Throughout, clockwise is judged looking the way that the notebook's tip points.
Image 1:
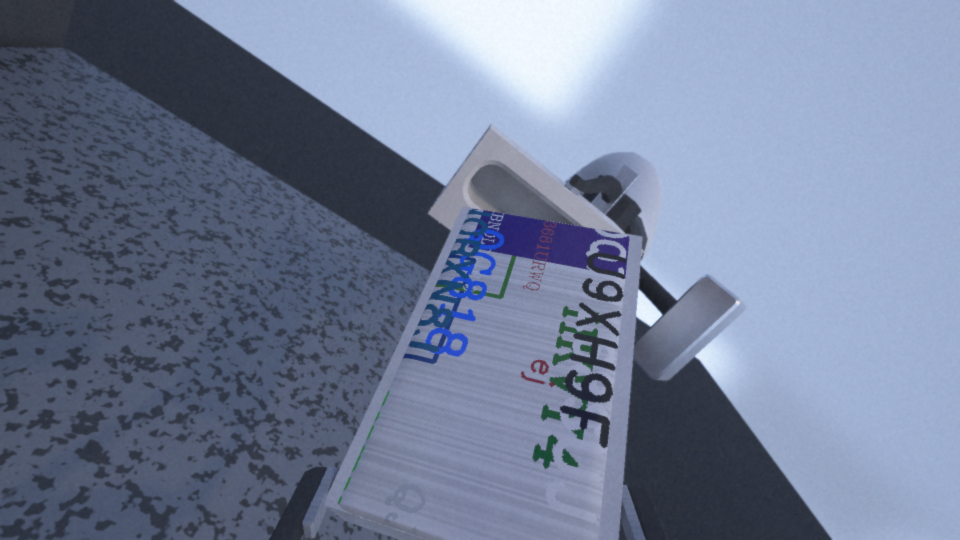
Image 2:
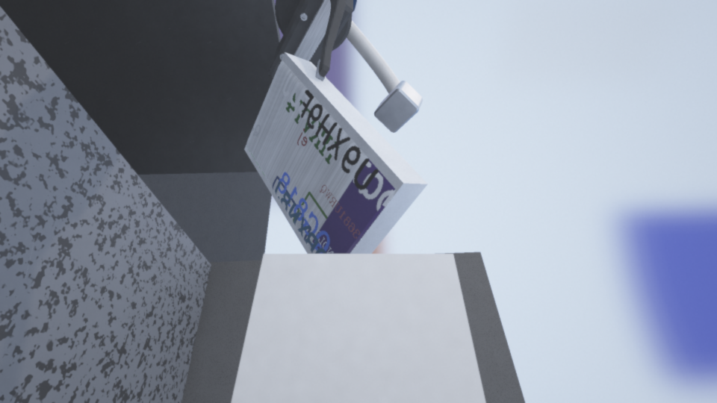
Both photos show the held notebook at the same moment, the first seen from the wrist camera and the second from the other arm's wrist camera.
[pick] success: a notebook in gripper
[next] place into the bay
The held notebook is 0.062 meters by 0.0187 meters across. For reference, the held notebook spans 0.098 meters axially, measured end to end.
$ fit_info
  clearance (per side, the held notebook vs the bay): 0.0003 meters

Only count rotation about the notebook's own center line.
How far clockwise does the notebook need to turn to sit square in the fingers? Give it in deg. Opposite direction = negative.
+3.6

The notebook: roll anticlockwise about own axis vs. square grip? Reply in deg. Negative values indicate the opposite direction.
+3.6
